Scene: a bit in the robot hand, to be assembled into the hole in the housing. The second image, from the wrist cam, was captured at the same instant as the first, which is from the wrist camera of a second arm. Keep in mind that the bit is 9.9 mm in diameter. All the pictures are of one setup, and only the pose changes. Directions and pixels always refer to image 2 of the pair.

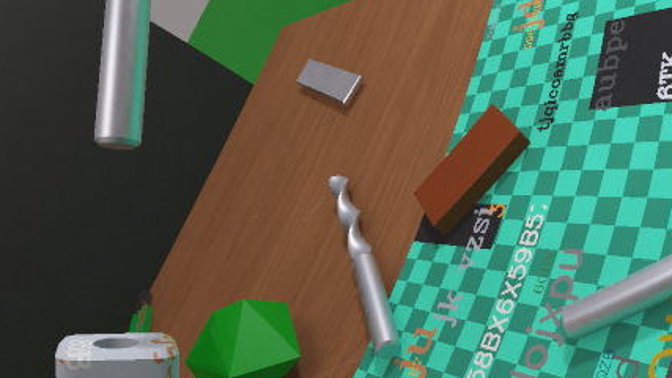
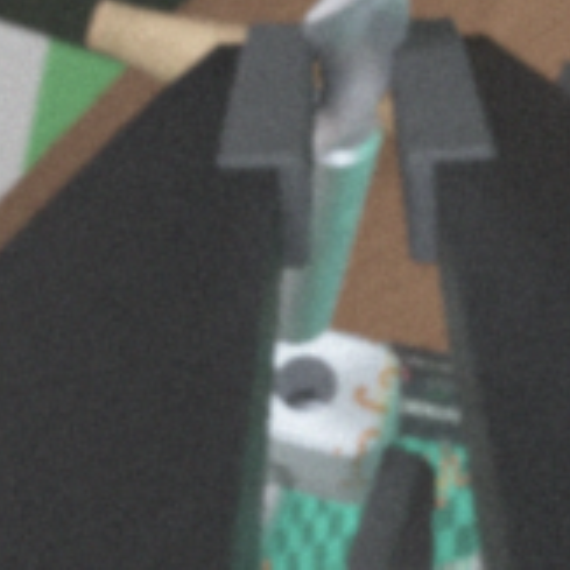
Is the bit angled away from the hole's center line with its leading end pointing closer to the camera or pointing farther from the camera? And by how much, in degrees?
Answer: 4° closer

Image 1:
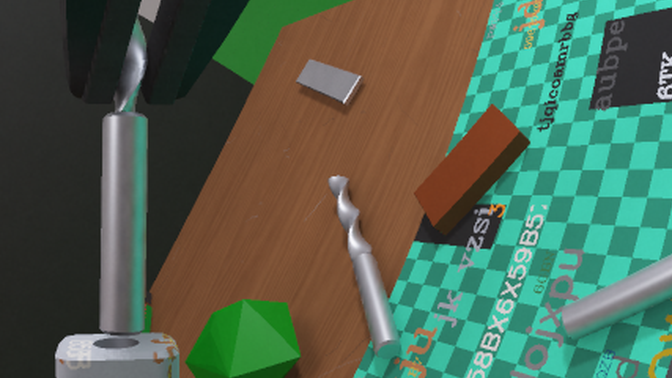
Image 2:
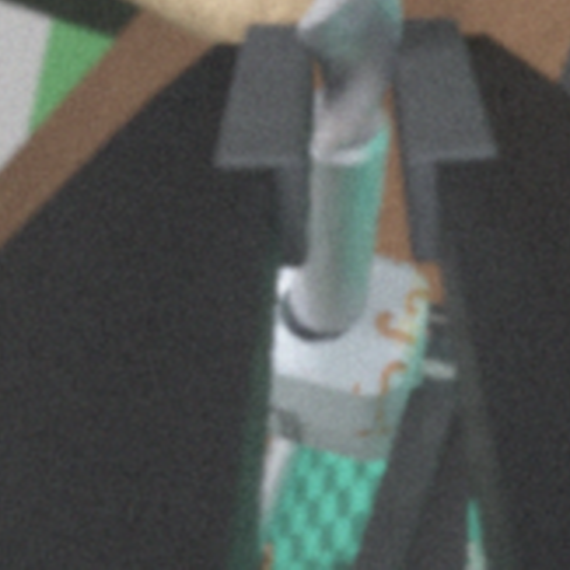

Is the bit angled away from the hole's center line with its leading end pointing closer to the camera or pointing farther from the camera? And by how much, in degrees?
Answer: 2° closer

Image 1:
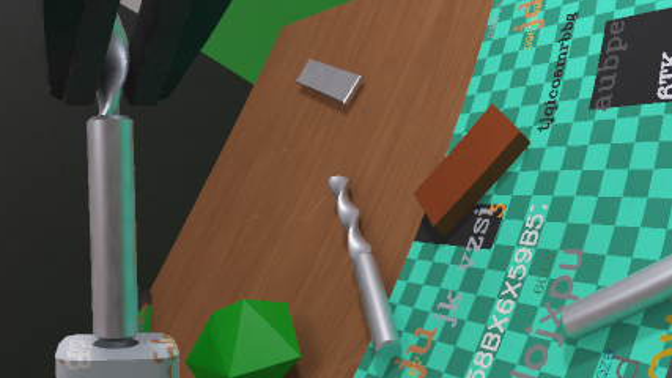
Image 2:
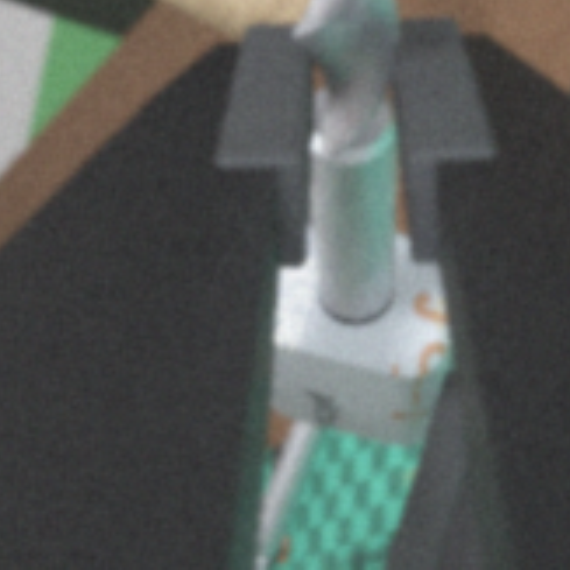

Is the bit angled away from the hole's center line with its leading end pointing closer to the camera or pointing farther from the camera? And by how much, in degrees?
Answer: 0°

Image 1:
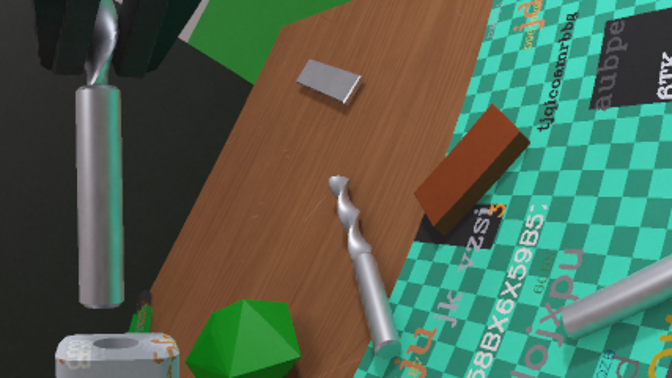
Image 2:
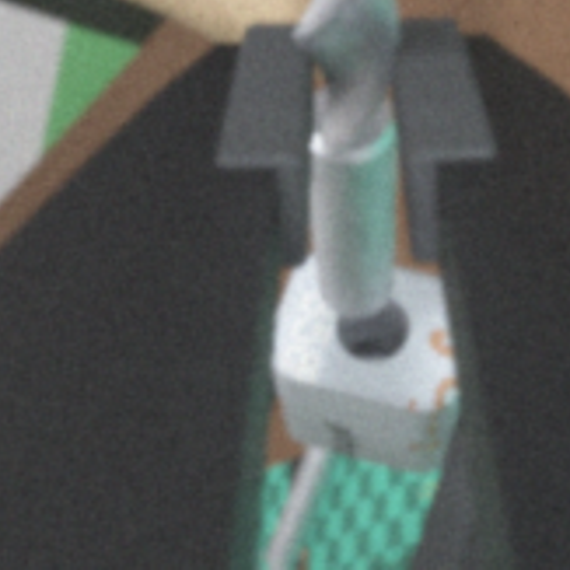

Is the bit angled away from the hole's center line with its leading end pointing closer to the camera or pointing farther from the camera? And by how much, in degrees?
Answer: 0°

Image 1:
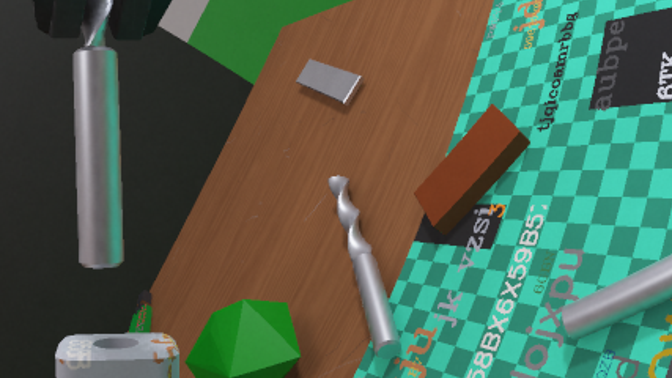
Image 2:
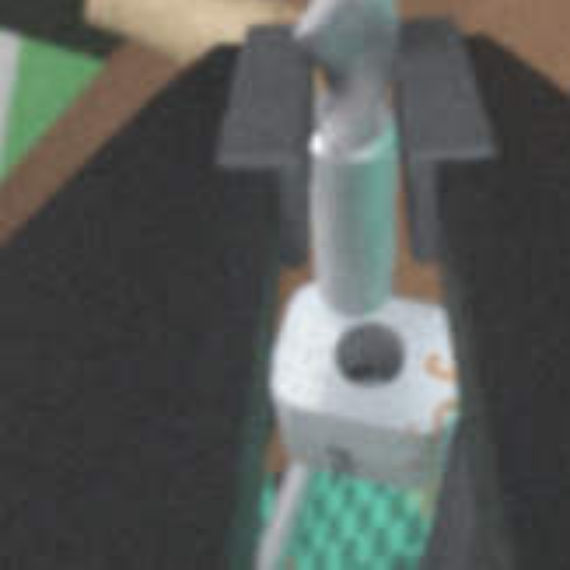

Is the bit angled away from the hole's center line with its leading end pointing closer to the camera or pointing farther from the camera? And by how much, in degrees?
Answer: 0°
